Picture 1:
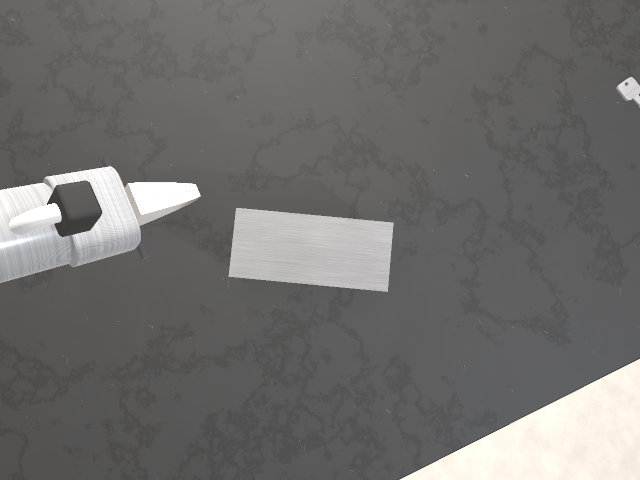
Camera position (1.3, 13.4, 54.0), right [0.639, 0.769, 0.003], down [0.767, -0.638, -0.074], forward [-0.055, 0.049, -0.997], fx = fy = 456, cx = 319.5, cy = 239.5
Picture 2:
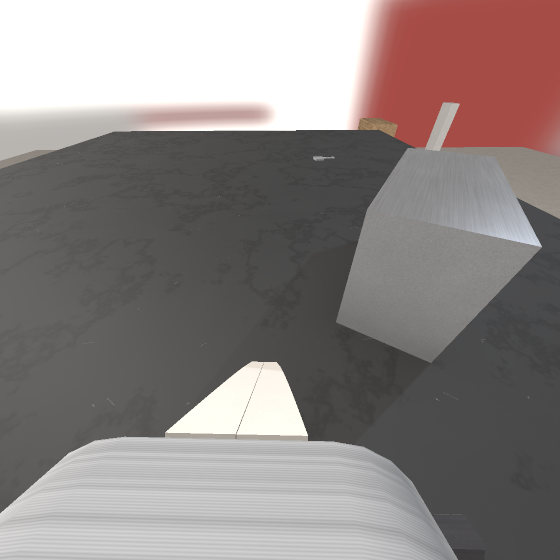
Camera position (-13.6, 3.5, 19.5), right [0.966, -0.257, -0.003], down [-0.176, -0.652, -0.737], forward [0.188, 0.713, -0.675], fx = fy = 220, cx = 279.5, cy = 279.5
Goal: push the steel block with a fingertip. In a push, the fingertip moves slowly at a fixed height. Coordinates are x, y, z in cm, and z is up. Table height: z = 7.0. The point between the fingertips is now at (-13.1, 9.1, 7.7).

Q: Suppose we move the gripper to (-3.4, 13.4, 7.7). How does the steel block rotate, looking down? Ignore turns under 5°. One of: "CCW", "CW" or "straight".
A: straight

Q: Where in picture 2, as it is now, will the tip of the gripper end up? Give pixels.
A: (376, 285)

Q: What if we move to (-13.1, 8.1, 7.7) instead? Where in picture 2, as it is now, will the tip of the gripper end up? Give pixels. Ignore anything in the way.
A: (268, 388)

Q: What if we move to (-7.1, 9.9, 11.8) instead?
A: (373, 287)

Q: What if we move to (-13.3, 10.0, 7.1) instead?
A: (257, 361)

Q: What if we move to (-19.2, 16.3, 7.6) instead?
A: (162, 299)
